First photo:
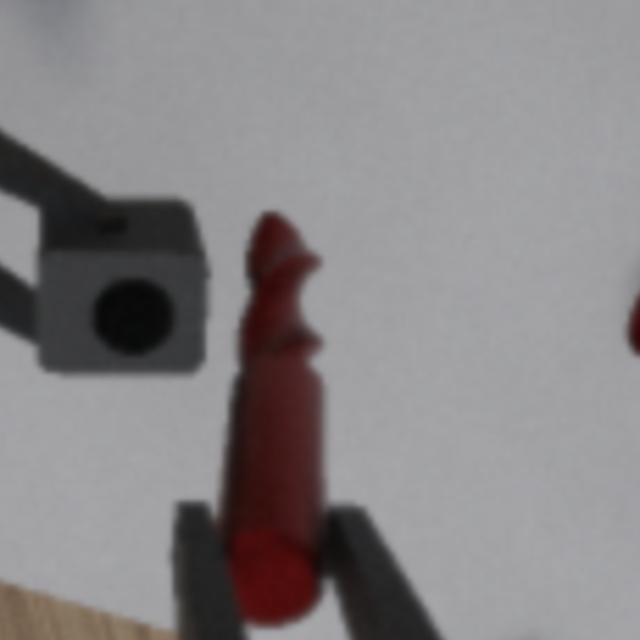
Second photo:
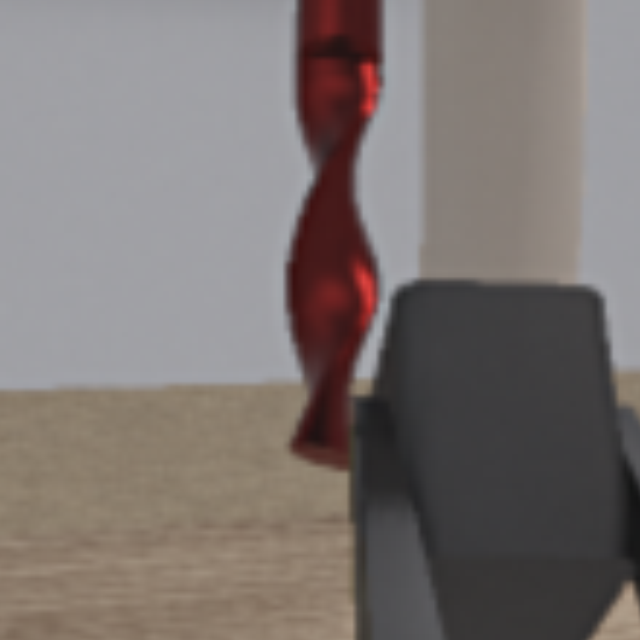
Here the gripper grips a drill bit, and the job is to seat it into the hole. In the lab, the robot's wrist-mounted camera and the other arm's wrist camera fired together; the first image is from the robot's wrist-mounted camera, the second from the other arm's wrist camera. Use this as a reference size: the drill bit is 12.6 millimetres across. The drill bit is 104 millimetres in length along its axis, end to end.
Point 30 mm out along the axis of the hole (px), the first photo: (141, 391)
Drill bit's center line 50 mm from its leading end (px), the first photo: (279, 369)
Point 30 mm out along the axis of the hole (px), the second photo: (461, 152)
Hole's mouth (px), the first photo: (133, 317)
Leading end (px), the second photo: (327, 458)
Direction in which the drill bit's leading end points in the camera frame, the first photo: [0.17, -0.45, 0.88]
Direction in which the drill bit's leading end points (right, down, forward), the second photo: [-0.06, 0.89, -0.44]
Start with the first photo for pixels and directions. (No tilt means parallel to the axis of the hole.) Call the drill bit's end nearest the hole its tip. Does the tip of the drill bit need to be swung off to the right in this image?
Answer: No.
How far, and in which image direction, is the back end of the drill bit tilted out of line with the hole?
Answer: 8.7° to the left
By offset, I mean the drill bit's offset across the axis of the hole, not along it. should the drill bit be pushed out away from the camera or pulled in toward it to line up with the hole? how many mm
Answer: pushed out away from the camera, 6.8 mm
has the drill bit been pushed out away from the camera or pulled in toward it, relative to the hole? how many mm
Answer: pulled in toward the camera, 6.8 mm
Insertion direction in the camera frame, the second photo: [-0.03, 0.82, -0.57]
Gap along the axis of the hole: 0.9 mm
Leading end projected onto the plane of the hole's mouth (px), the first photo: (284, 239)
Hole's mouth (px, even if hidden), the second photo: (480, 364)
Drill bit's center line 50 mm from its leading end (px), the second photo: (337, 112)
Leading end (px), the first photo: (285, 241)
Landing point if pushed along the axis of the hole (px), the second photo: (327, 465)
